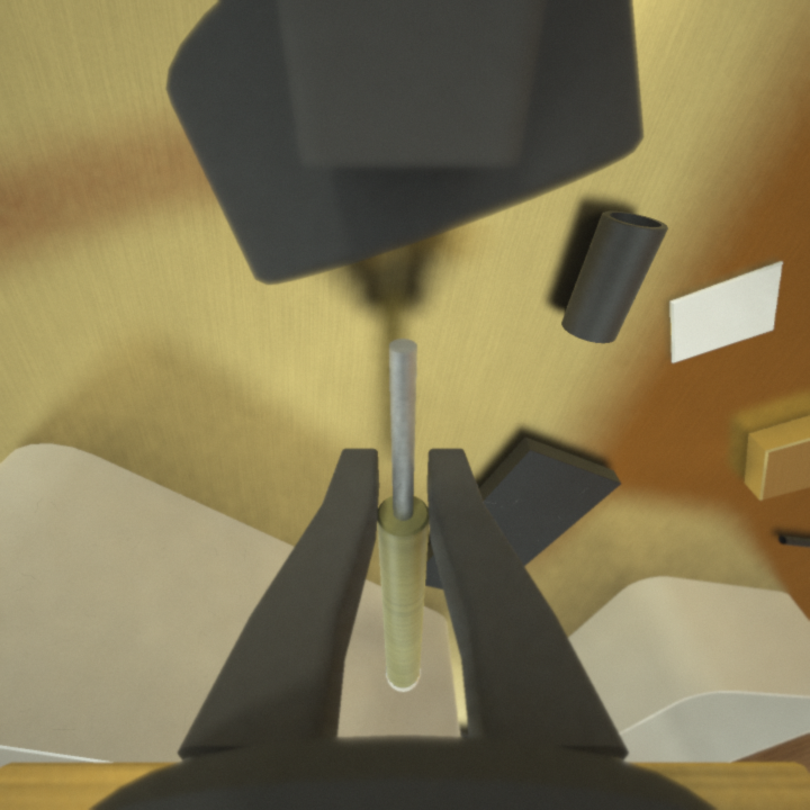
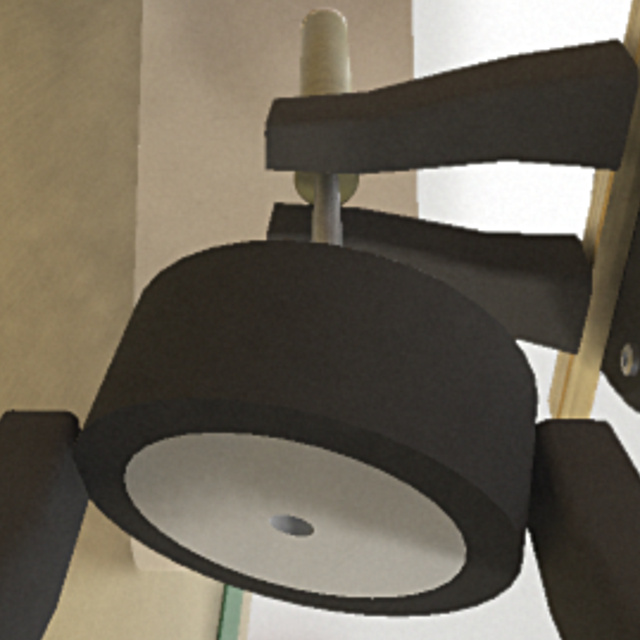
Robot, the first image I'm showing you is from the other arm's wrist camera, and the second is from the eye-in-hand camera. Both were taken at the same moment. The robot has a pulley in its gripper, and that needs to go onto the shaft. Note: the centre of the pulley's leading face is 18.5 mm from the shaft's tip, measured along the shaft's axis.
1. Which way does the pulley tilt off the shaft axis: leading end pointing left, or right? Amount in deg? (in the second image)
Right, 13°

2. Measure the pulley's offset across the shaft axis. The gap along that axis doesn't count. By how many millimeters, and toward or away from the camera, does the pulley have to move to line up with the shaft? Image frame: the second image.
4 mm away from the camera.

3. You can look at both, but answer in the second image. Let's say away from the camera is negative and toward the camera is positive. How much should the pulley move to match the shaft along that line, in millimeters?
-4 mm

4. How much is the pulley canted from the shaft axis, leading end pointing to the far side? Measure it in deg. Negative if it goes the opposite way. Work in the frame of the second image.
-19
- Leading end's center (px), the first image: (433, 217)
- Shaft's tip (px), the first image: (403, 345)
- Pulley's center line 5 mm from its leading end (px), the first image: (421, 174)
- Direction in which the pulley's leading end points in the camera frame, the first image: [0.32, 0.85, 0.41]
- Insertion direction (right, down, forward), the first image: [0.00, 0.78, 0.63]
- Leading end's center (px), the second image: (330, 374)
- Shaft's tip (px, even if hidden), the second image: (328, 312)
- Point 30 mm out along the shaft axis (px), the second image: (330, 470)
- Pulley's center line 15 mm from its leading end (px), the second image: (300, 493)
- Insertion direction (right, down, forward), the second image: [0.00, -0.56, 0.83]
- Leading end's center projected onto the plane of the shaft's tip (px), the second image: (329, 288)
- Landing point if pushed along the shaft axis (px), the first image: (428, 345)
